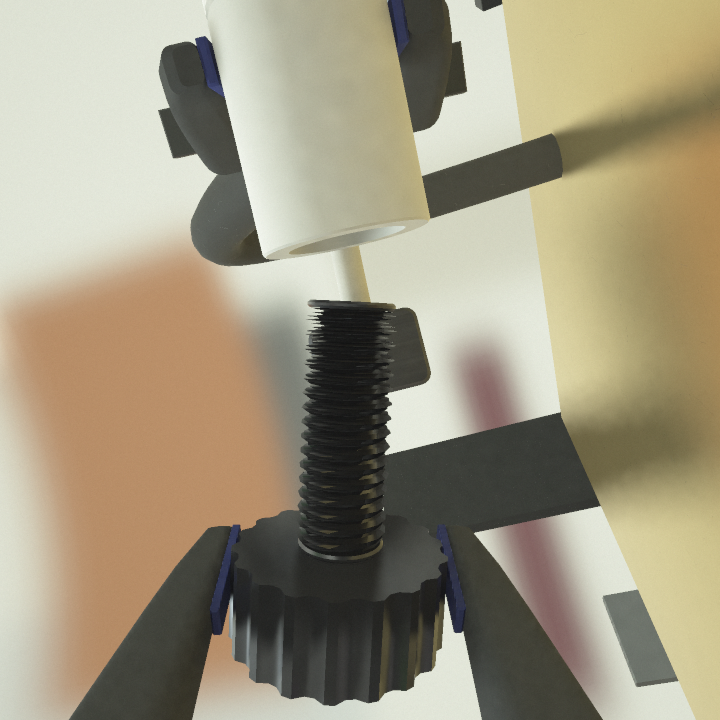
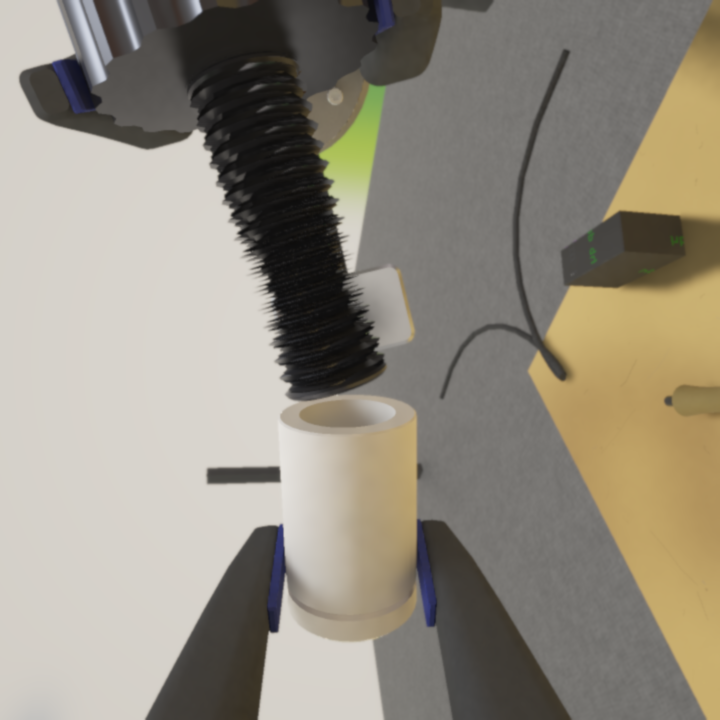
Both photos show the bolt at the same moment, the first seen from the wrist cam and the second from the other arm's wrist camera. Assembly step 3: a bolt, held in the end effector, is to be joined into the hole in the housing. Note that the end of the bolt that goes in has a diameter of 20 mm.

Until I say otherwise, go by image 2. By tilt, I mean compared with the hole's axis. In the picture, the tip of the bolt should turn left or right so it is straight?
left
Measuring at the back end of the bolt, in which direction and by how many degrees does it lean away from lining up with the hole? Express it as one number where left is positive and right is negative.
+15°
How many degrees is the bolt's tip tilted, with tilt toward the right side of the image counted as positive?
15°
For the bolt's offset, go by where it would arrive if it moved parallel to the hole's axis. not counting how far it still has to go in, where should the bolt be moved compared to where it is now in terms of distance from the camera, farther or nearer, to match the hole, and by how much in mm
farther, 18.0 mm
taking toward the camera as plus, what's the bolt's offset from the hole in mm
+18.0 mm
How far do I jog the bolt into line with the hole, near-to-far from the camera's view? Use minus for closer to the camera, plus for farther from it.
+18.0 mm
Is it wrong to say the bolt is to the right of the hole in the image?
Yes
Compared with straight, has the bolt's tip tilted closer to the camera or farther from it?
Closer to the camera.
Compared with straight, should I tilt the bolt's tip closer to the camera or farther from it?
Farther from the camera.
